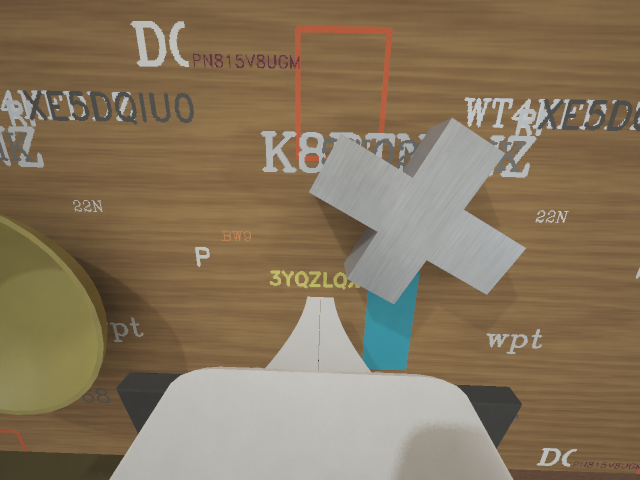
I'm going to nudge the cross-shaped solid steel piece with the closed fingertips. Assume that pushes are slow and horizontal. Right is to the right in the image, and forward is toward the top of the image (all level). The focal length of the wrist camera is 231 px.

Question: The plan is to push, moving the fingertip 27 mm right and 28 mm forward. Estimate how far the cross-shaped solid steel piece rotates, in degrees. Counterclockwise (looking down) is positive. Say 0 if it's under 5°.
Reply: 0

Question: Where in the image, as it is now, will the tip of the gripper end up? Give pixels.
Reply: (372, 253)
